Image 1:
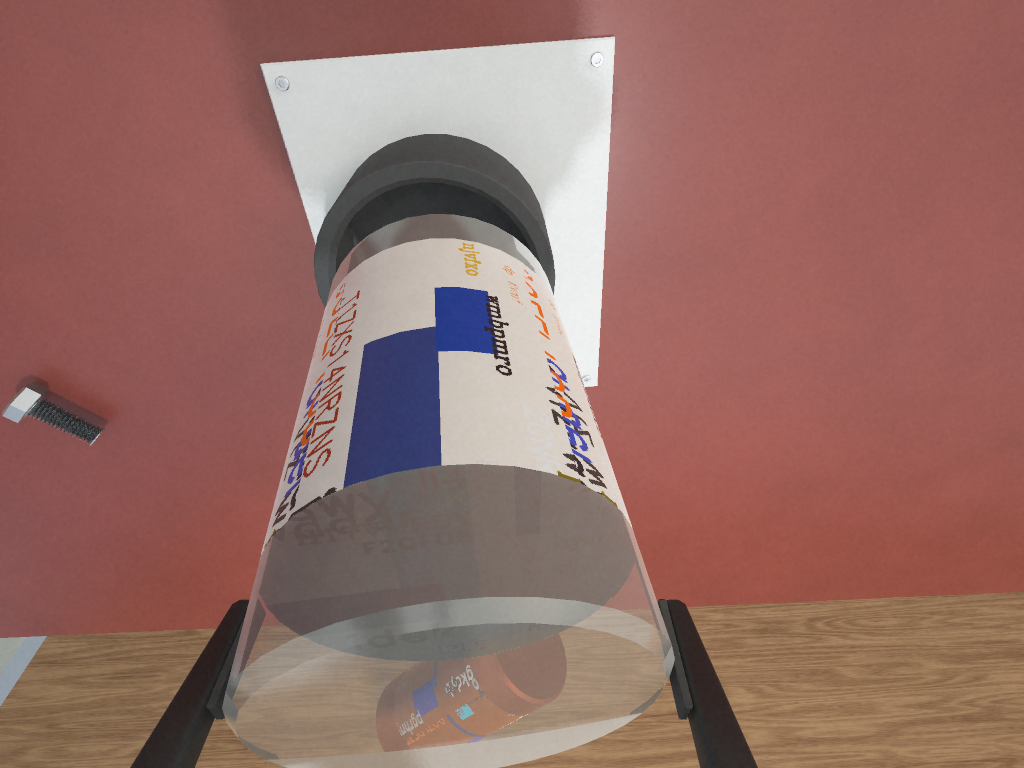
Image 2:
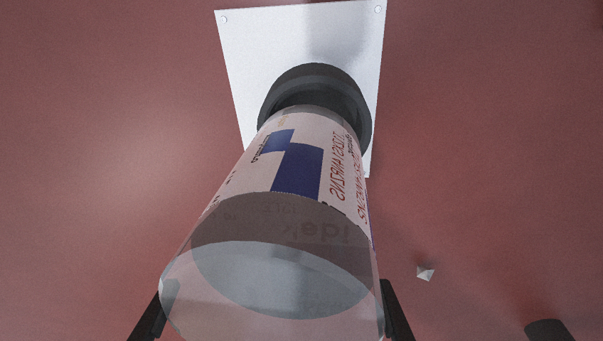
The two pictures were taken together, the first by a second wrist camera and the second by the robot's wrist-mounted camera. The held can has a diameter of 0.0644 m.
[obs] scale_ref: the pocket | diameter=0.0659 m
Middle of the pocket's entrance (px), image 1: (436, 285)
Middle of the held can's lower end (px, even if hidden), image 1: (444, 316)
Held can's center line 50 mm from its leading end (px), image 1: (449, 442)
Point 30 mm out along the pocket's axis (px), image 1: (429, 335)
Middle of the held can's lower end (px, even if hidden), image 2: (307, 154)
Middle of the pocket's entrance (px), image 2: (314, 134)
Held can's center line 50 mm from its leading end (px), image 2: (295, 205)
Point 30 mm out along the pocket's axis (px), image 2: (313, 157)
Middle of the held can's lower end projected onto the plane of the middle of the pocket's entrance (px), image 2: (308, 137)
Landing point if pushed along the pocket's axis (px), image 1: (448, 279)
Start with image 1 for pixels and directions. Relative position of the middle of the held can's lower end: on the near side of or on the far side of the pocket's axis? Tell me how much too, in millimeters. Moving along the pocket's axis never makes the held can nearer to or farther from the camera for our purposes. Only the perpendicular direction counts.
Near side, 3.0 mm
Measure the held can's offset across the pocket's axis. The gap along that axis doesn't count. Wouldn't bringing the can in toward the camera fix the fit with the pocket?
No
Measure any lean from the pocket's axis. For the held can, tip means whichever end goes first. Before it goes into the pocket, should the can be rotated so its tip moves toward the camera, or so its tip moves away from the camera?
It should be rotated so its tip moves away from the camera.
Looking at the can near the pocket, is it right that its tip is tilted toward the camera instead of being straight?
Yes
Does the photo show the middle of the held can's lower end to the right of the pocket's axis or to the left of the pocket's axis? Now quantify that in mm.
Right, 3.5 mm
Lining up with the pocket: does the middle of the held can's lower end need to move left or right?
Left
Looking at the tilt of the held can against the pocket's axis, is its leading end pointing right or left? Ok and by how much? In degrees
Left, 5°
